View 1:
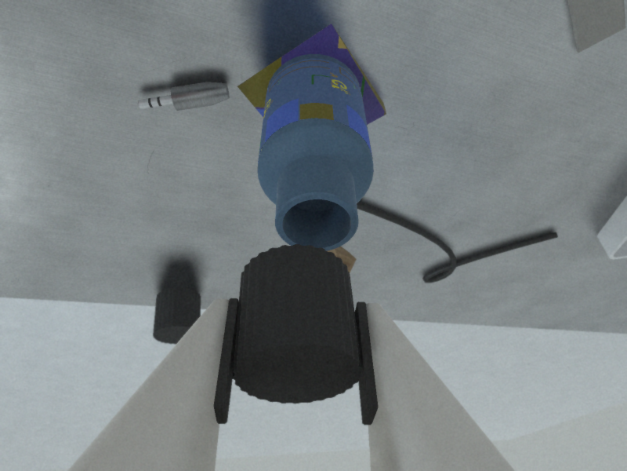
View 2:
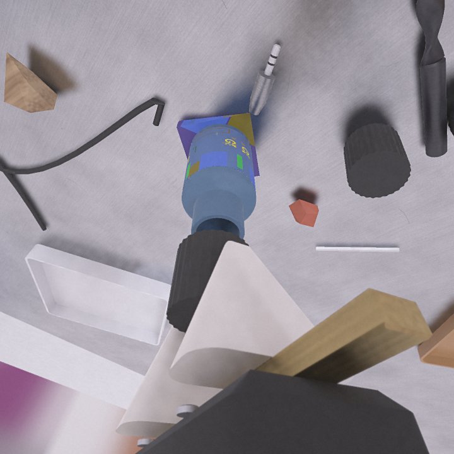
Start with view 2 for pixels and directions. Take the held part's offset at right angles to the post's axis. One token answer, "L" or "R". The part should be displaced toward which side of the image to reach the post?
R
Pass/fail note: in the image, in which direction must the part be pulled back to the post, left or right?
Right
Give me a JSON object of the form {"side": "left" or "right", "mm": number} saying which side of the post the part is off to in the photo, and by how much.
{"side": "left", "mm": 1.0}
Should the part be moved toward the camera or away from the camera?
away from the camera
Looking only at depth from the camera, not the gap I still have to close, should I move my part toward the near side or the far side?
Toward the far side.
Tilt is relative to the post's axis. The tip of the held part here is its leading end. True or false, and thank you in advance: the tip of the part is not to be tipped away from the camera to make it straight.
False
